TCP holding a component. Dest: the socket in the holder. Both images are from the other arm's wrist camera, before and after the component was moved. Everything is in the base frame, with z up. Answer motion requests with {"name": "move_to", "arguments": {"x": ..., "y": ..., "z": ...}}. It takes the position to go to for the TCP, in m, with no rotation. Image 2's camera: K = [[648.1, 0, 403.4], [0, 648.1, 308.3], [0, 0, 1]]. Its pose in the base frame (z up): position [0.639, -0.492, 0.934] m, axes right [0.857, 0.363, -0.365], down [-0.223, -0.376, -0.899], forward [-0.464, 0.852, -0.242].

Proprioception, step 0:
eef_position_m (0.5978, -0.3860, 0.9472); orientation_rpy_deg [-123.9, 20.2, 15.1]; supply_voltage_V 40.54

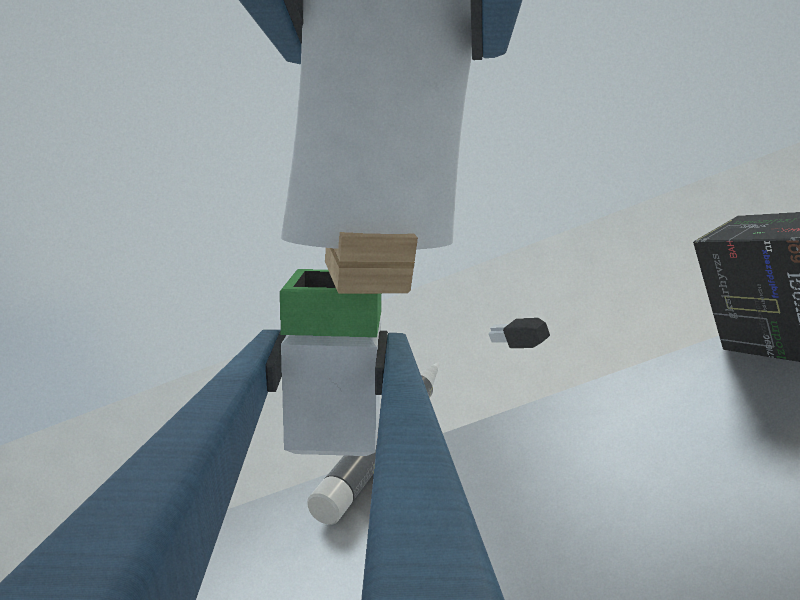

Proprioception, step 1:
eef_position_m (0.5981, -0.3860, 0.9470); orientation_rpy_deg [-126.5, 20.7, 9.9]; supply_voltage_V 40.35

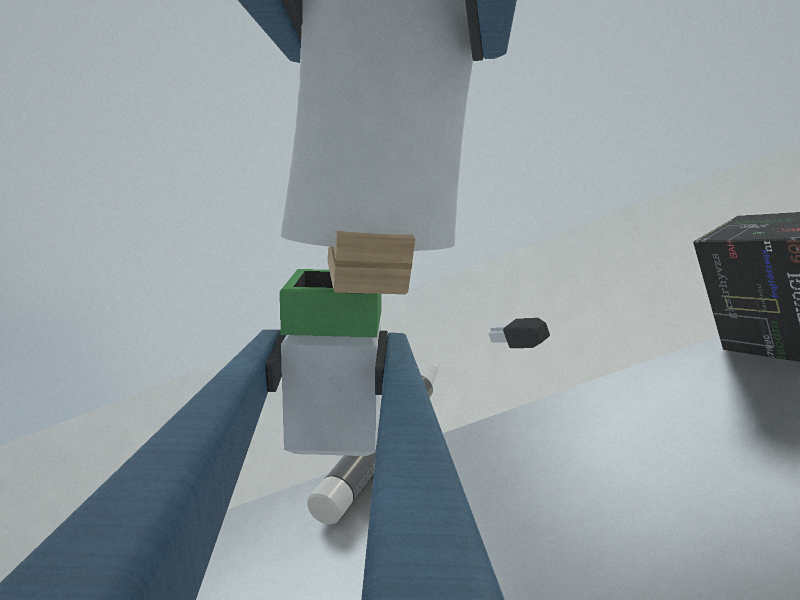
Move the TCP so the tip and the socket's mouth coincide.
{"name": "move_to", "arguments": {"x": 0.5895, "y": -0.3829, "z": 0.9480}}
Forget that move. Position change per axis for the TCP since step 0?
(0.0003, 0.0000, -0.0002)
